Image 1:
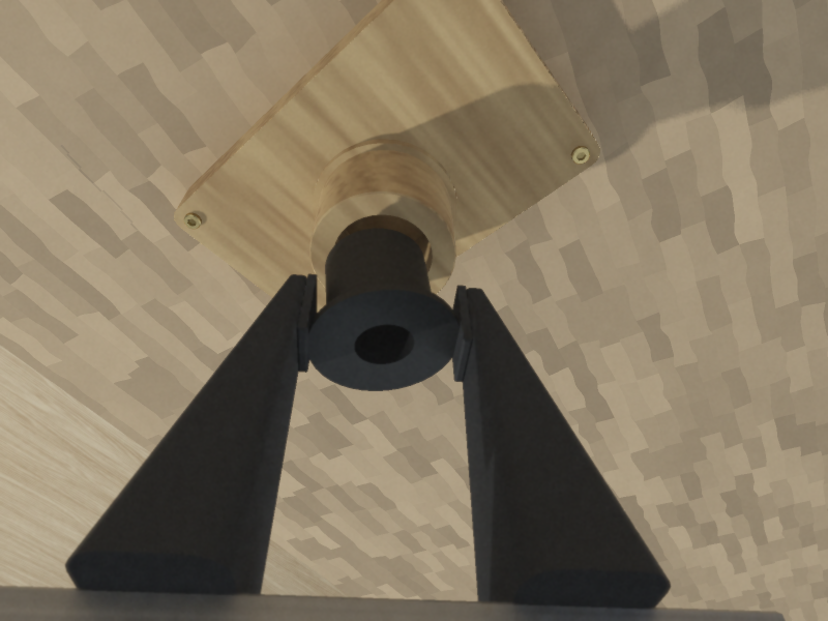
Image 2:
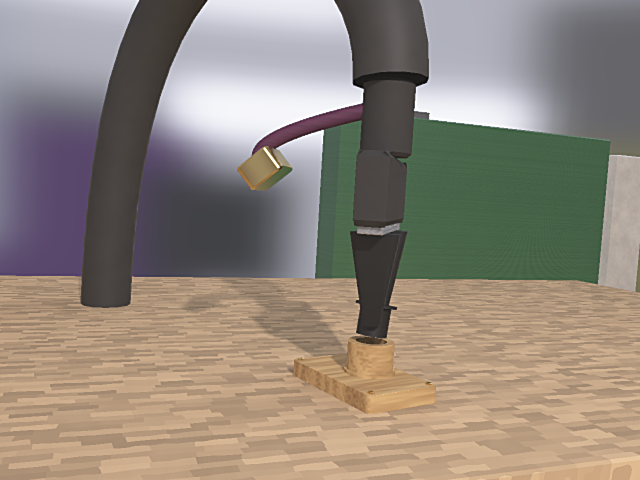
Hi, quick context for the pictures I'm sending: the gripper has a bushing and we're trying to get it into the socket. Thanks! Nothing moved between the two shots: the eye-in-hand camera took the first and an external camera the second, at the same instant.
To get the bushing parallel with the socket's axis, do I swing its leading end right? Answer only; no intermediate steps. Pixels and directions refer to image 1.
Yes
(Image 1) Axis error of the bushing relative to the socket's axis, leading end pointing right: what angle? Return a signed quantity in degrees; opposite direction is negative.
-7
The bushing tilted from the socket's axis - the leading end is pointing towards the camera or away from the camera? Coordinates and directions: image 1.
Towards
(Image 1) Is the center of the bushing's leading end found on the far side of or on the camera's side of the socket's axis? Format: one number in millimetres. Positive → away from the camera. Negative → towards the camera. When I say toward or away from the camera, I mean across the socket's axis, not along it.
-0.2
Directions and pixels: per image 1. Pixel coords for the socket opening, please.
(383, 257)
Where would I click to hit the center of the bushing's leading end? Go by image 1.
(375, 268)
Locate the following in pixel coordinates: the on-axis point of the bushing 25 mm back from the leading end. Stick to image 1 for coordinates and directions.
(383, 338)
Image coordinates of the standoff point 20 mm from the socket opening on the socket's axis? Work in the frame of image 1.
(380, 304)
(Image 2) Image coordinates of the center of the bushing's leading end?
(371, 335)
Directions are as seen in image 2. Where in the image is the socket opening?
(371, 340)
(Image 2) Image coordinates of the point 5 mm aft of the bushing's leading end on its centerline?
(372, 329)
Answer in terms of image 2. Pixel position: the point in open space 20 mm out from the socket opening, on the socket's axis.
(372, 317)
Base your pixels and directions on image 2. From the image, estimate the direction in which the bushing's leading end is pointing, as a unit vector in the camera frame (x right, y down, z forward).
[-0.17, 0.98, -0.03]
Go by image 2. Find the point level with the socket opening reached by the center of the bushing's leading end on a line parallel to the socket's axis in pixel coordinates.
(370, 341)
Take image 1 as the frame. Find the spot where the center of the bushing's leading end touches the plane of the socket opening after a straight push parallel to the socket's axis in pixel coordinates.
(376, 256)
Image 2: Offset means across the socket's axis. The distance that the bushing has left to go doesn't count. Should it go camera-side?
No.
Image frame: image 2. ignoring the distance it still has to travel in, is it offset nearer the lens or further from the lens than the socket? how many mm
nearer the lens, 1.8 mm
